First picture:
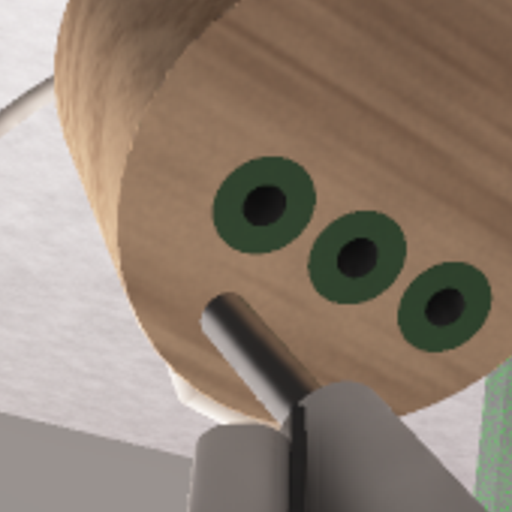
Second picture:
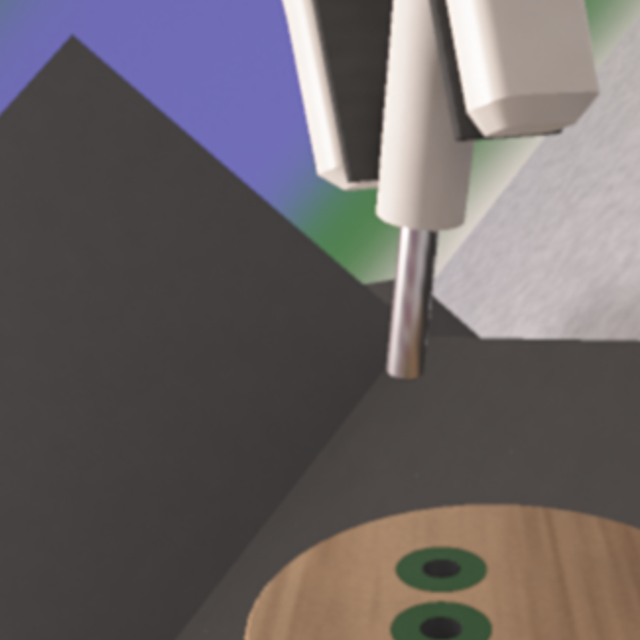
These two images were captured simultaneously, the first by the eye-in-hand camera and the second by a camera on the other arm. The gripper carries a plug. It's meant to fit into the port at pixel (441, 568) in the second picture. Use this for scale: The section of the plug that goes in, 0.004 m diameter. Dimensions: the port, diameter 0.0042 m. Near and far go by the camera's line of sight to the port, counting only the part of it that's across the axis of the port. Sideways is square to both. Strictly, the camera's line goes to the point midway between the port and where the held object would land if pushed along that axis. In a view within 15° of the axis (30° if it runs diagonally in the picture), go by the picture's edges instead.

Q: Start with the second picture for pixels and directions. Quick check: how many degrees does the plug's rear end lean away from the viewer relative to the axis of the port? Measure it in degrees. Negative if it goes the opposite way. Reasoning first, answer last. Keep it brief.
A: If it were straight, the plug would be seen about 71° from end-on
It's seen about 63° from end-on
Its rear end leans 71 - 63 = 8° toward the viewer, so its tip points away from the viewer
Final answer: -8
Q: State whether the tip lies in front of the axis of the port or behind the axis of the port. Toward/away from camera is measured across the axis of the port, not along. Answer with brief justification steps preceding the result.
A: The second picture: tip at [404, 375], port at [441, 568]
The first picture: tip at [220, 311], port at [264, 205]
Let g be the gap along the axis, d the offset away from the second picture's camera, and s the offset to the right in the second picture
s ≈ -3.8 mm
In the second picture it looks 20.7 mm out along the axis: 0.87 g + 0.49 d + 0.01 s = 20.7
In the first picture it looks 5.2 mm out along the axis: 0.54 g - 0.75 d - 0.38 s = 5.2
Solving: g = 19.0 mm, d = 8.6 mm
Final answer: behind
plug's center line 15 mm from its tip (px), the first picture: [309, 415]
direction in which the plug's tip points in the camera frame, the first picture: [-0.46, -0.26, 0.85]
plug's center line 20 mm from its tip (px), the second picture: [423, 196]
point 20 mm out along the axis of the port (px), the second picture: [441, 393]
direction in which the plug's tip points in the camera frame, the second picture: [-0.11, 0.88, 0.46]
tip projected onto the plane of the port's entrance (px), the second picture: [406, 531]
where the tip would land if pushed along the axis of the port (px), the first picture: [166, 199]
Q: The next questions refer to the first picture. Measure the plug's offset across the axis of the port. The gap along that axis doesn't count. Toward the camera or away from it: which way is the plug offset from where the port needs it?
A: Toward
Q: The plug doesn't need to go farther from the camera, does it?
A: Yes, it does.
